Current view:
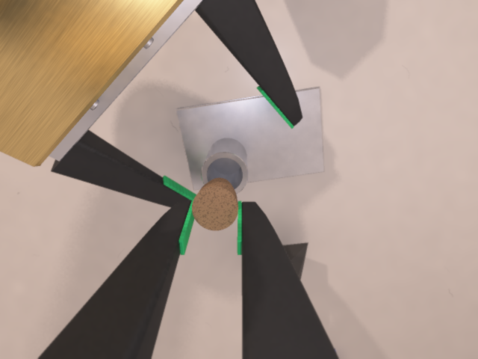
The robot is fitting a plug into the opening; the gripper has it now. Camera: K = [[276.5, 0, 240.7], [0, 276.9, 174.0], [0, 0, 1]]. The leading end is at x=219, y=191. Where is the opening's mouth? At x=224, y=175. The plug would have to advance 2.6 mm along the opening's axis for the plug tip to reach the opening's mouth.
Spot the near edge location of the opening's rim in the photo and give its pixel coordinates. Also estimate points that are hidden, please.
x=227, y=158
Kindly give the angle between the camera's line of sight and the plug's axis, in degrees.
16°
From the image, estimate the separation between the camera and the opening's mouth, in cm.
15.8 cm
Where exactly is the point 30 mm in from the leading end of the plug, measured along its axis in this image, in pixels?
x=215, y=208
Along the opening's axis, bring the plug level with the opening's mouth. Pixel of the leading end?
x=219, y=189
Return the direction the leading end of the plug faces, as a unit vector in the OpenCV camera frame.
[-0.01, -0.20, 0.98]
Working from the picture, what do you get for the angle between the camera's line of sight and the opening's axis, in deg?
19°
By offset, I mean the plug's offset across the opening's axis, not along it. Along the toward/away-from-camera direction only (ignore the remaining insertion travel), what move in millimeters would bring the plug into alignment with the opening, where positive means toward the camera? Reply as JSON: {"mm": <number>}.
{"mm": 9}
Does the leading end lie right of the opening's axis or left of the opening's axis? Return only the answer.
Left
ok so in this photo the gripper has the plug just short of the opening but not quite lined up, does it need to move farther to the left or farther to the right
farther to the right
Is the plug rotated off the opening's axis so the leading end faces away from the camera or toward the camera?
Away
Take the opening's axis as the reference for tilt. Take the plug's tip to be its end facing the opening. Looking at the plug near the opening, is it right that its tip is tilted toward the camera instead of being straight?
No
